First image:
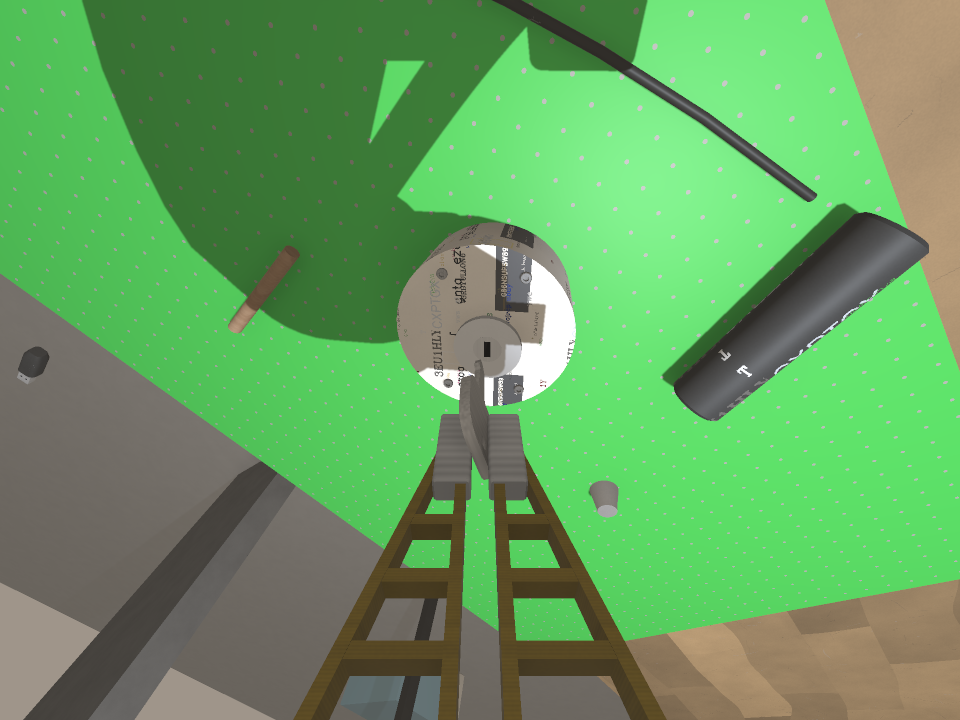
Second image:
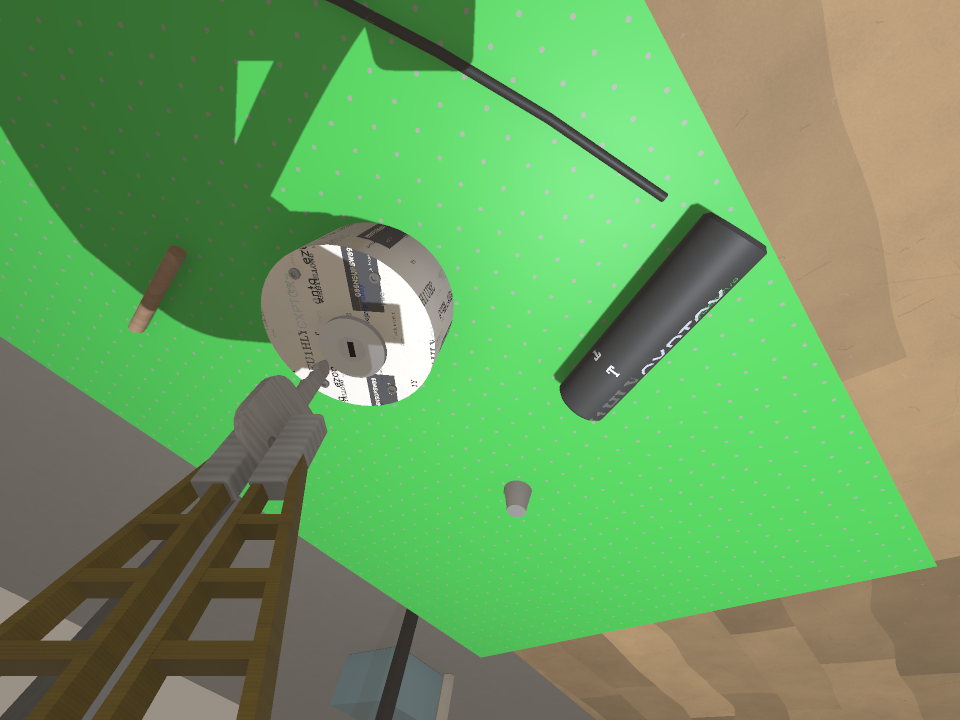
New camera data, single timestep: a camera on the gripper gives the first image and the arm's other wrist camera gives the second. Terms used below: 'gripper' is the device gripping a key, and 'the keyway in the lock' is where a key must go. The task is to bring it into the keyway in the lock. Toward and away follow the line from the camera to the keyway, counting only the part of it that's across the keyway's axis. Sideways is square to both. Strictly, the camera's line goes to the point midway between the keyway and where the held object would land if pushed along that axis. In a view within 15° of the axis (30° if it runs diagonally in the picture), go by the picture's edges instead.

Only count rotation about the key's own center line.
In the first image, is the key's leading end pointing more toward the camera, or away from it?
Away
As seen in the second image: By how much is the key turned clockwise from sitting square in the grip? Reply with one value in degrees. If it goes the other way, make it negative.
-17
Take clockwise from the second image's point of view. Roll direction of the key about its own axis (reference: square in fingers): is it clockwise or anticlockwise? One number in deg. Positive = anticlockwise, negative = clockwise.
17
